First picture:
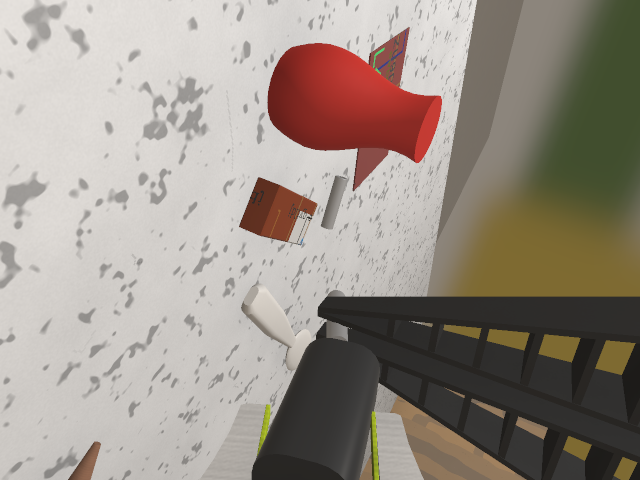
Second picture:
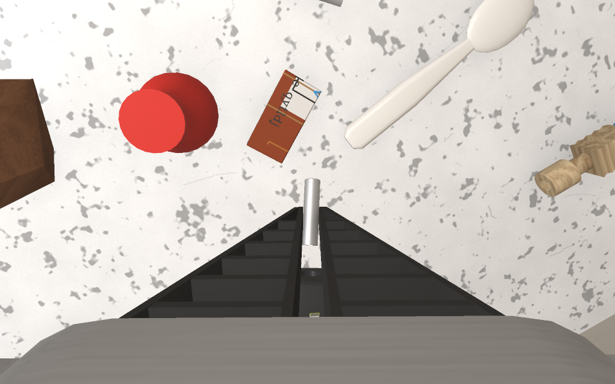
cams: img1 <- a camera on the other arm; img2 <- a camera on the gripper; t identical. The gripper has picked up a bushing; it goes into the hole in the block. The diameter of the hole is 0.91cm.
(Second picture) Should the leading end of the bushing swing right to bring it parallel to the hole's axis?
yes
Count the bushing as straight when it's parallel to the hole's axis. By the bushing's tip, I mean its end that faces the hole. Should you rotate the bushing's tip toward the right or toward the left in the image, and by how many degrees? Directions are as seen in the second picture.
Toward the right, 2°
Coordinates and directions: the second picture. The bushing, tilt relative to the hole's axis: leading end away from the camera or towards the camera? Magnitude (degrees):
towards, 13 deg
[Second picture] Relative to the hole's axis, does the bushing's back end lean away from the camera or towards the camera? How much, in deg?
away, 13 deg
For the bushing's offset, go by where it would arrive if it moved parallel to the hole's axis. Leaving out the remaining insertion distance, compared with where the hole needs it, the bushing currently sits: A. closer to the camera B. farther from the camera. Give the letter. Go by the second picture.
B
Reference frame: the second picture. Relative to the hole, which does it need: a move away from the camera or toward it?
toward
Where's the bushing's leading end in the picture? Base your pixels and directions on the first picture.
[337, 344]
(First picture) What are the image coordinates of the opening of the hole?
[334, 370]
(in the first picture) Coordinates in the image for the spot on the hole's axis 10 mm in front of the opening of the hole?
[341, 350]
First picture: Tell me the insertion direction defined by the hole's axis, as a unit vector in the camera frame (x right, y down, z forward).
[-0.25, 0.41, -0.88]
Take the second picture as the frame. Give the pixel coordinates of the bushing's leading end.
[309, 245]
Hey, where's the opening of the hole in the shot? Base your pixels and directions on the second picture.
[309, 273]
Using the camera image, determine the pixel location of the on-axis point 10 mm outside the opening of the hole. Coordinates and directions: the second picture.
[309, 250]
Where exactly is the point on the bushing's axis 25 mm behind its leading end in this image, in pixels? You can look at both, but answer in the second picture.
[312, 190]
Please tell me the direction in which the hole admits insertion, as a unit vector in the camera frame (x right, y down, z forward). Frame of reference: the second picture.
[-0.01, 1.00, 0.07]
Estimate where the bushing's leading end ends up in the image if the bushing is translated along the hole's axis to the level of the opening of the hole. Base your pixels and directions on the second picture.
[309, 271]
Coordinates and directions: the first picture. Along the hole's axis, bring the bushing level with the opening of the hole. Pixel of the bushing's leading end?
[328, 368]
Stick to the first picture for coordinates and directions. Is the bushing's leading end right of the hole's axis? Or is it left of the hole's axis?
left
